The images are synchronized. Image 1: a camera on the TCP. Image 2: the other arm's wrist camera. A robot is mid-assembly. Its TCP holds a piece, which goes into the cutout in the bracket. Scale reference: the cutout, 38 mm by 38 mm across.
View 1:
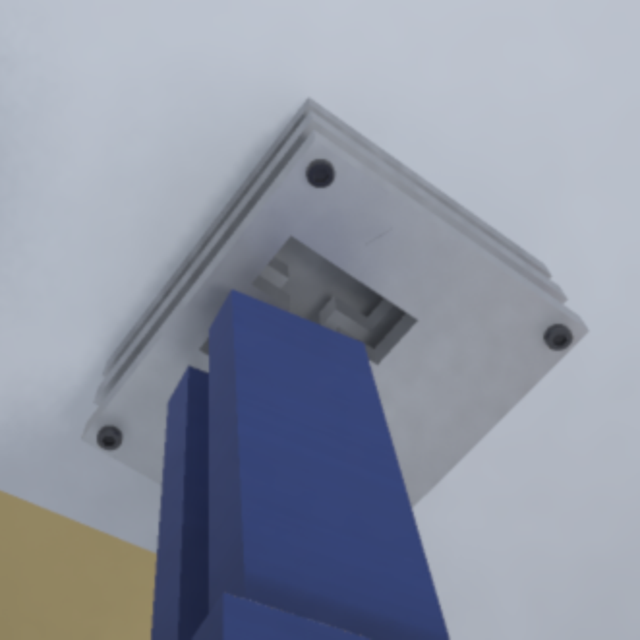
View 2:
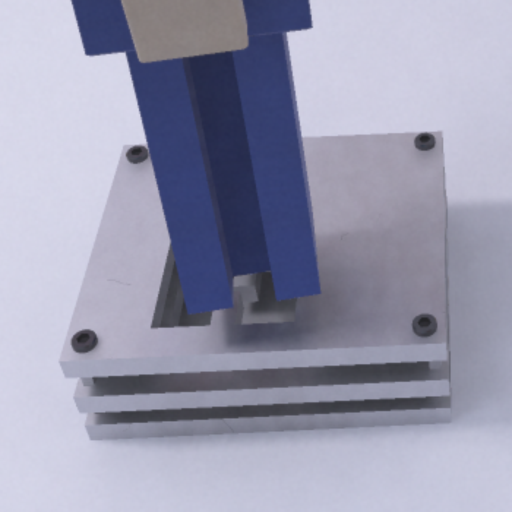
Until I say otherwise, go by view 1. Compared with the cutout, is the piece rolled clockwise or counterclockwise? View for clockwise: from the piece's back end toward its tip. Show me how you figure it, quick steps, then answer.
Across its tip, its midline runs from (203, 345) to (323, 392)
Matched to the cutout, that would run from (208, 338) to (317, 399)
So it's rolled about 9° counterclockwise
So: Counterclockwise
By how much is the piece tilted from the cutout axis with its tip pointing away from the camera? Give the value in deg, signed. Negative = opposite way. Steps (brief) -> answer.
Tip at (264, 369)
50 mm back along its center line: (281, 544)
If it were straight, that would be at (262, 535)
The difference has a component of 10.7 px away from the camera
At about 4.43 px/mm, that's 10.7 / 4.43 = 2.4 mm
Its back end leans asin(2.4 / 50) = 3° that way, so its tip points toward the camera
So: -3
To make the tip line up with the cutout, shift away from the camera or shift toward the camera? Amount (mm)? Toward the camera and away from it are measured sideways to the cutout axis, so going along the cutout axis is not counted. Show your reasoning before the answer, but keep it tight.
View 1: tip at (264, 369), cutout at (307, 335)
View 2: tip at (254, 262), cutout at (231, 270)
Let g be the gap along the axis, d the offset away from view 1's camera, and s the offset to the right in view 1
s ≈ -10.4 mm
In view 1 it looks 7.1 mm out along the axis: 0.53 g + 0.85 d + 0.04 s = 7.1
In view 2 it looks 6.1 mm across the axis (right is positive): 0.93 d - 0.36 s = 6.1
Solving: g = 10.1 mm, d = 2.5 mm
So: 2.5 mm toward
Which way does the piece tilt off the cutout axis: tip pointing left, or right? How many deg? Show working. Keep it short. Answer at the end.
Tip at (264, 369)
50 mm back along its center line: (281, 544)
If it were straight, that would be at (262, 535)
The difference has a component of 18.8 px right
At about 5.69 px/mm, that's 18.8 / 5.69 = 3.3 mm
Its back end leans asin(3.3 / 50) = 4° that way, so its tip points left
So: 4° left
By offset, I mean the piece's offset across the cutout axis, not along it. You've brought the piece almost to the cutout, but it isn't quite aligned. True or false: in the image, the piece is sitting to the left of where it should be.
True
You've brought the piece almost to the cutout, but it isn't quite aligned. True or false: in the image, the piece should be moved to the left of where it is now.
False
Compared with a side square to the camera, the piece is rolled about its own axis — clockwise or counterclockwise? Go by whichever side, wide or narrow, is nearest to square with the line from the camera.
Clockwise
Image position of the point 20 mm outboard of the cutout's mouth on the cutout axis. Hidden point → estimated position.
(311, 384)
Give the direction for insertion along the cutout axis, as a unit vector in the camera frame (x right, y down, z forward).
[0.02, -0.36, 0.93]
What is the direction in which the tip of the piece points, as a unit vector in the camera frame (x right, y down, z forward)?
[-0.05, -0.40, 0.92]
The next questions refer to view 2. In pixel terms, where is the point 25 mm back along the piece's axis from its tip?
(240, 190)
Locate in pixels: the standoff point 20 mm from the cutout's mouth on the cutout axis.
(219, 220)
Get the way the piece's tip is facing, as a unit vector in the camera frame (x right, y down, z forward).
[0.03, 0.83, 0.55]
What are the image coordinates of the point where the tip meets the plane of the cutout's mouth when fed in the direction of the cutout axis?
(259, 287)
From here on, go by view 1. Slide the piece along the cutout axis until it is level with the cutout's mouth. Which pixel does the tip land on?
(264, 345)
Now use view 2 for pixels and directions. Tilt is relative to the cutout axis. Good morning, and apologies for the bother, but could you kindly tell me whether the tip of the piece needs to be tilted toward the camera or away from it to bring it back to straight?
Away
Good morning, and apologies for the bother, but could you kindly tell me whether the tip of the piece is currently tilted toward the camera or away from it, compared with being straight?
Toward
